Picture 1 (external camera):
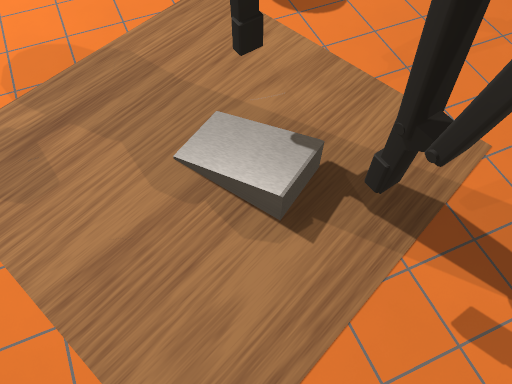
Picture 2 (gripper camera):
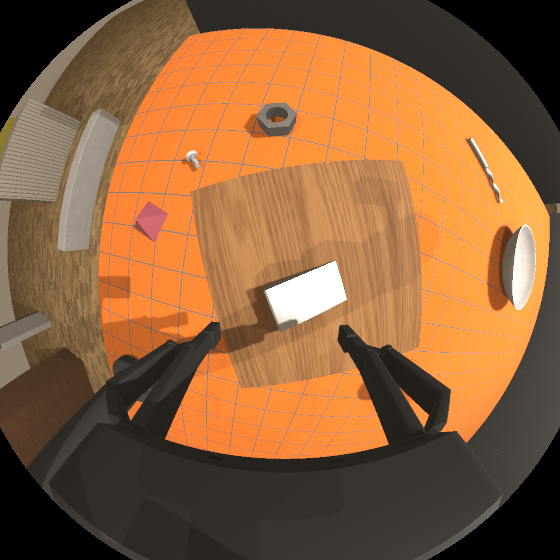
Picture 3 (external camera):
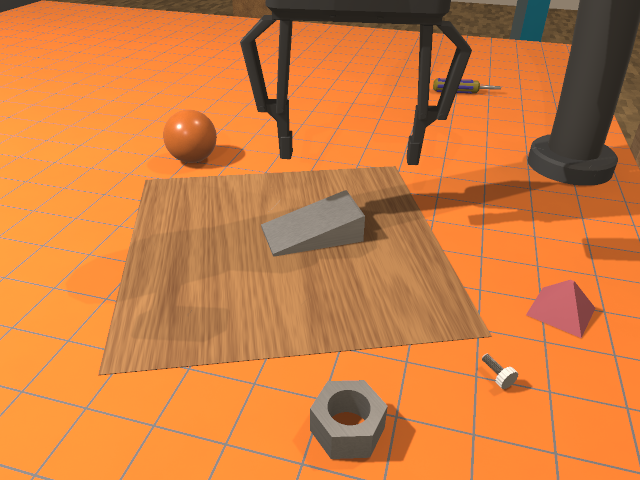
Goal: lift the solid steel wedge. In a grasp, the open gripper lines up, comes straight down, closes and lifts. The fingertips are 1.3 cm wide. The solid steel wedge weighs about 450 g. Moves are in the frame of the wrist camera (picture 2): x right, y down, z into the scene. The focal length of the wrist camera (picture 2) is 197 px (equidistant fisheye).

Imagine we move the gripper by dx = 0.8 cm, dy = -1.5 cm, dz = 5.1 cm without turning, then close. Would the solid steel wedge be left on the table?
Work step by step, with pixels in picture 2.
Open fingertips: (241, 305) and (332, 307)
Their height above the table: 1.6 cm
Way in: clear.
The fingers overlap it by 1.1 cm from their tips.
They meet a corner or a slope.
That's too steep for friction to hold.
Answer: Yes

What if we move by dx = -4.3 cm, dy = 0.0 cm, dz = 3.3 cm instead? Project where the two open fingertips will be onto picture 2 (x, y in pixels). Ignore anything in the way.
(190, 320) and (285, 325)

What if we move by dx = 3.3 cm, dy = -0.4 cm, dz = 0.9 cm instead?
(260, 325) and (369, 324)

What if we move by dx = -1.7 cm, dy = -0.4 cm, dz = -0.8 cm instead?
(197, 326) and (320, 331)

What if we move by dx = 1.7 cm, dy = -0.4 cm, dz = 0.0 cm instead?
(239, 326) and (356, 327)

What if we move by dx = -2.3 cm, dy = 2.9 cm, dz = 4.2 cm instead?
(213, 345) and (304, 349)

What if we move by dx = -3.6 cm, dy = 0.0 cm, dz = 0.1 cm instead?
(183, 327) and (295, 334)

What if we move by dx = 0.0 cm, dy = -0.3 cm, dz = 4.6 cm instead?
(233, 316) and (325, 319)
